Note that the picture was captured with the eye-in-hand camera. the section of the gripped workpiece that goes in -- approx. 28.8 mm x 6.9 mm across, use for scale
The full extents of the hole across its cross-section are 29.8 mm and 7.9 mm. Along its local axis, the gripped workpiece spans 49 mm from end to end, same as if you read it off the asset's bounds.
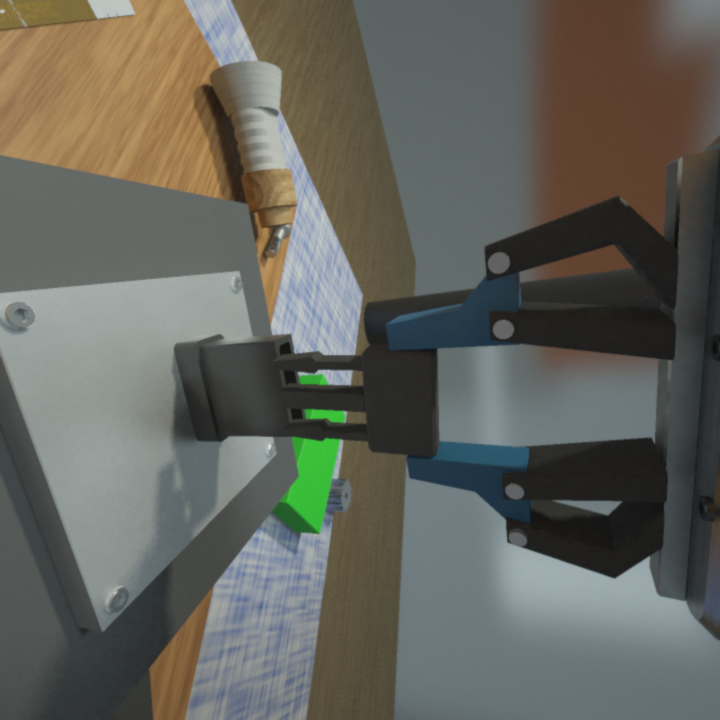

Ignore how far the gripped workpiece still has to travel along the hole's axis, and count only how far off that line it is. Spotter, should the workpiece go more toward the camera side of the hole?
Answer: No
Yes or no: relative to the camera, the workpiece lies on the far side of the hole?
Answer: No
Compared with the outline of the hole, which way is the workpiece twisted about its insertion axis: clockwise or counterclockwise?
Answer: It's twisted counterclockwise.
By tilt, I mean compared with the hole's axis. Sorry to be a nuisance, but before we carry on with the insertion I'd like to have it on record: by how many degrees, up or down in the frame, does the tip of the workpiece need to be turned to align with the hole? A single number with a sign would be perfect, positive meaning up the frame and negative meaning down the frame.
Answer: -3.6°
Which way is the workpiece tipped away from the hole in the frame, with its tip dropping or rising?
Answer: rising
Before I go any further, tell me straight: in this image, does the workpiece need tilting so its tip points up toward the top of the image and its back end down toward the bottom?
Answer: No
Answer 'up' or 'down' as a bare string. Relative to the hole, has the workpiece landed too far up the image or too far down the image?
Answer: down
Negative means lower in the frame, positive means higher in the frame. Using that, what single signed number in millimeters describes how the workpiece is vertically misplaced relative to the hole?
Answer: -3.5 mm
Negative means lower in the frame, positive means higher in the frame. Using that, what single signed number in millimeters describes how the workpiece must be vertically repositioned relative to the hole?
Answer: +3.5 mm
